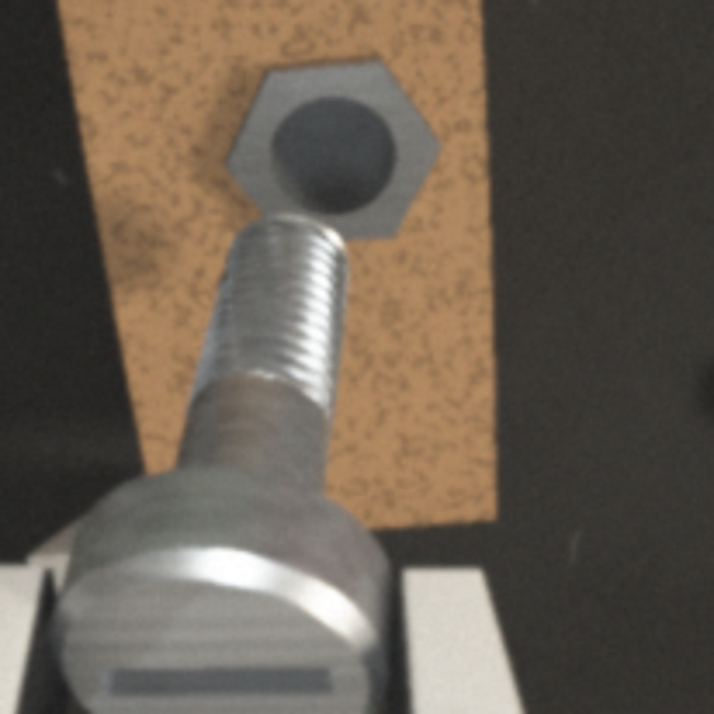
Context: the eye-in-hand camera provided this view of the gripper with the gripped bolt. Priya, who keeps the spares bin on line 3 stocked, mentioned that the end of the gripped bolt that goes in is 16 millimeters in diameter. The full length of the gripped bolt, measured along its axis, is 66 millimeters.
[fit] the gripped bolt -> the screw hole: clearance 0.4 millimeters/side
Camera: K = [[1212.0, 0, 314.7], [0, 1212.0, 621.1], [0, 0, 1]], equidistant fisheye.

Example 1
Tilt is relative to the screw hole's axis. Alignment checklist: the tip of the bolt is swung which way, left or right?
right
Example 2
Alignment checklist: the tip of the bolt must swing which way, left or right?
left
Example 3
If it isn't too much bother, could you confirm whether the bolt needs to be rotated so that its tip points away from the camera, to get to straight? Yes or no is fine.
Yes
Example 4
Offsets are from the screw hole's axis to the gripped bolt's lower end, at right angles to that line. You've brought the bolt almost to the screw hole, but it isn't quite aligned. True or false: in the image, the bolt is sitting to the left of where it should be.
True
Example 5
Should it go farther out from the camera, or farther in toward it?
Farther in toward the camera, 10.0 mm.
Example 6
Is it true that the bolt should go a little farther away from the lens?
No
